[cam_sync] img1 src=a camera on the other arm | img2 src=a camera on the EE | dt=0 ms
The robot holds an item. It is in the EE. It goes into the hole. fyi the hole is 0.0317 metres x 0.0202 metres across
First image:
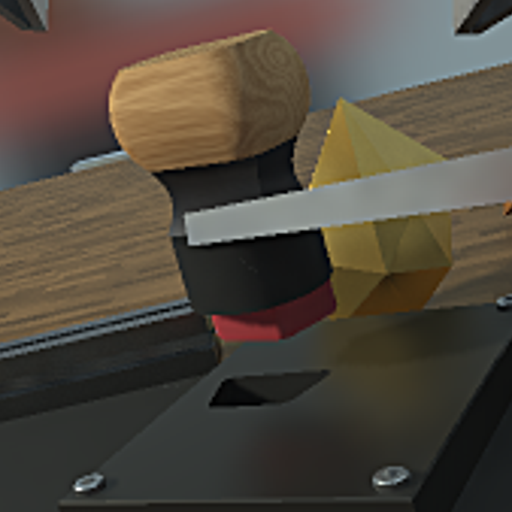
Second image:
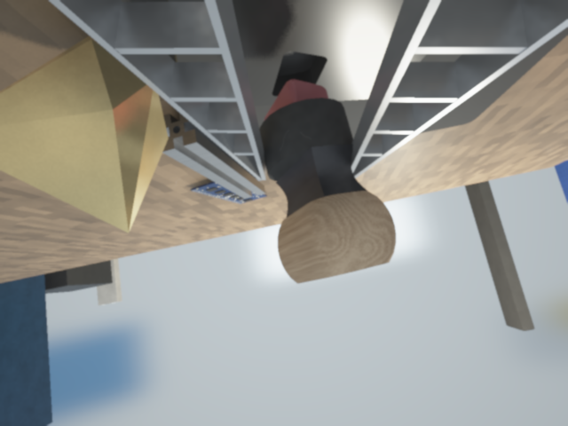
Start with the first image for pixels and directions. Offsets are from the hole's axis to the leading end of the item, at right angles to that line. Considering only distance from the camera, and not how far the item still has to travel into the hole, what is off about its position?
It is too far from the camera
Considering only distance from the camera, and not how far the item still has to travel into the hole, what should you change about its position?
Move it closer to the camera
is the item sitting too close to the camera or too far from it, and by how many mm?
too far from the camera, 3 mm
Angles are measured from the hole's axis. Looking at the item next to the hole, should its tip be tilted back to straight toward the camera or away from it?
Its tip should be tilted back toward the camera.
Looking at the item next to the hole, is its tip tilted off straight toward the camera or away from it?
Its tip is tilted off away from the camera.
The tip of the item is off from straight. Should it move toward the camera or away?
toward
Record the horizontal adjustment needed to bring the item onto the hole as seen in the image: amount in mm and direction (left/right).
6 mm left
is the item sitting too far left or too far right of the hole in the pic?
too far right
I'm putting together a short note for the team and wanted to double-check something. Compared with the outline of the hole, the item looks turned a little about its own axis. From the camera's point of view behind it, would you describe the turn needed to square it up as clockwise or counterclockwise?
Counterclockwise
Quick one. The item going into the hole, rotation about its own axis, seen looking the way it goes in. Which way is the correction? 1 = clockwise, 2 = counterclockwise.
2
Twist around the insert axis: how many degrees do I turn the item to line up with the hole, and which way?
10.5°, counterclockwise
